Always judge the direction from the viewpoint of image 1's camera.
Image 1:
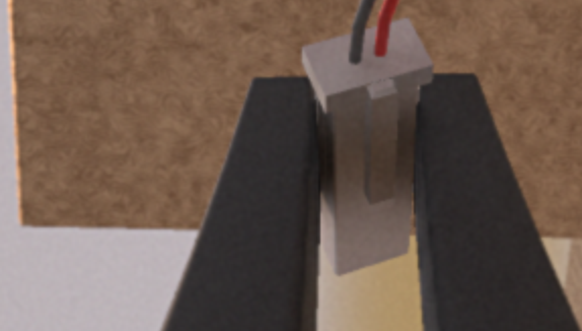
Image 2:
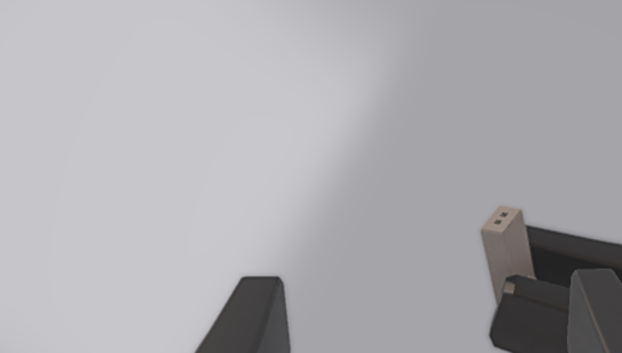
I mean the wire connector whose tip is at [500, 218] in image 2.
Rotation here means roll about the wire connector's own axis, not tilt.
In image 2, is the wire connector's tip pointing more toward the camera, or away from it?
Toward
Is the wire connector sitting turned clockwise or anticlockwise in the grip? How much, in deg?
20° anticlockwise
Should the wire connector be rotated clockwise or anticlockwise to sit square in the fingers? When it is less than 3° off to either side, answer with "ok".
Clockwise
